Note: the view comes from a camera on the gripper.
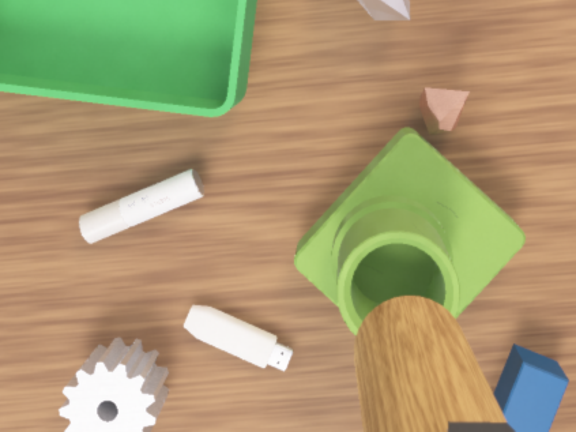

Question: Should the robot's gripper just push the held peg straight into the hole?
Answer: Not yet. Swing the held peg's tail end 2° to the left, pivoting on its tip. Then guide it straight in.
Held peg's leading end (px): (409, 351)
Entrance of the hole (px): (398, 292)
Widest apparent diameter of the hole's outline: 96 px
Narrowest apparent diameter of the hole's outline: 94 px
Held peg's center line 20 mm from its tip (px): (422, 392)
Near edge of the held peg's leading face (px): (398, 296)
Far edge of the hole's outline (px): (408, 339)
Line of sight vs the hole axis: 19°
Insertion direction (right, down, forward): [0.04, 0.00, 1.00]
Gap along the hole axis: 39.3 mm
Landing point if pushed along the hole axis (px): (398, 293)
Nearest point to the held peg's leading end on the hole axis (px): (410, 350)
